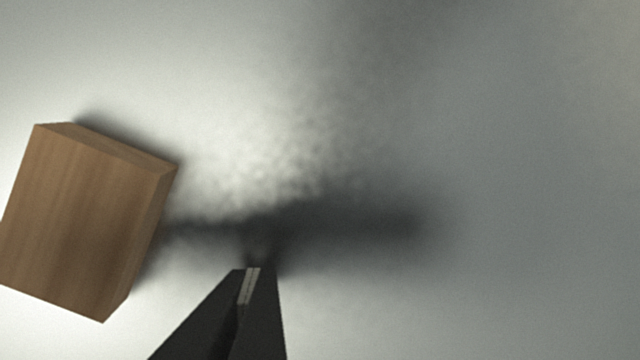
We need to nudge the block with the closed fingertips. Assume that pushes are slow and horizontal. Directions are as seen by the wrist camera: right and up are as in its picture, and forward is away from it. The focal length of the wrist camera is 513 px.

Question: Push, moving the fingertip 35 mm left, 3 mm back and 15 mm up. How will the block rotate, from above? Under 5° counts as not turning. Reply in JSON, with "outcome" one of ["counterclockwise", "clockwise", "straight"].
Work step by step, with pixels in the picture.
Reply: The push goes from [254, 280] to [119, 225].
In the picture, it goes mostly left.
The center of mass is at [85, 219]. Projected to the push's height, it's at [92, 215].
The push's line passes through the center of mass.
Pushing left, through the center of mass, slides it with almost no turn.
Answer: {"outcome": "straight"}
